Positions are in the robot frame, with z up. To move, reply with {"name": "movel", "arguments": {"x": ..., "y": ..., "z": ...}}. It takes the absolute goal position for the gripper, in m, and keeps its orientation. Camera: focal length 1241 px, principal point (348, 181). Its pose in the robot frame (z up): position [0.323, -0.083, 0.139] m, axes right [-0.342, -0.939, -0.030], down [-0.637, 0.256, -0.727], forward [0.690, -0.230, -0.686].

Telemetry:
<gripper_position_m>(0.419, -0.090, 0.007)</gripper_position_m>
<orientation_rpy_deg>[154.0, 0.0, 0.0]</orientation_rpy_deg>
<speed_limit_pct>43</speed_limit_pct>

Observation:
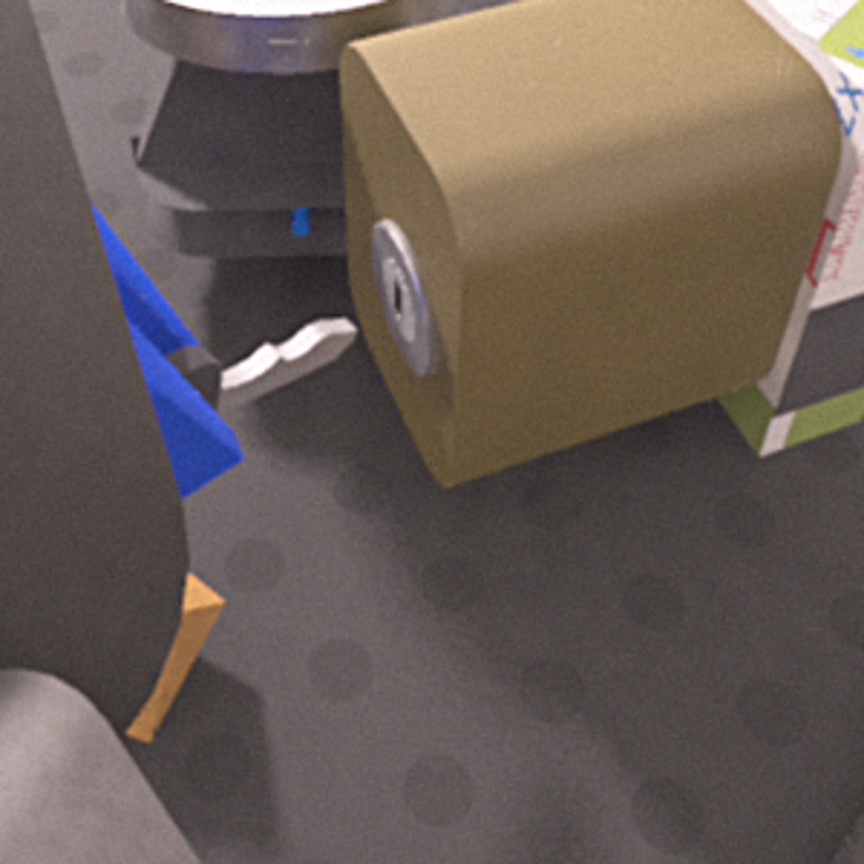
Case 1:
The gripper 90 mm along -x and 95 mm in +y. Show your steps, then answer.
Now at (0.419, -0.090, 0.007)
Move by (-0.090, 0.095, 0.000)
x: 0.419 - 0.090 = 0.329
y: -0.090 + 0.095 = 0.005
z: 0.007 + 0.000 = 0.007
So: {"name": "movel", "arguments": {"x": 0.329, "y": 0.005, "z": 0.007}}
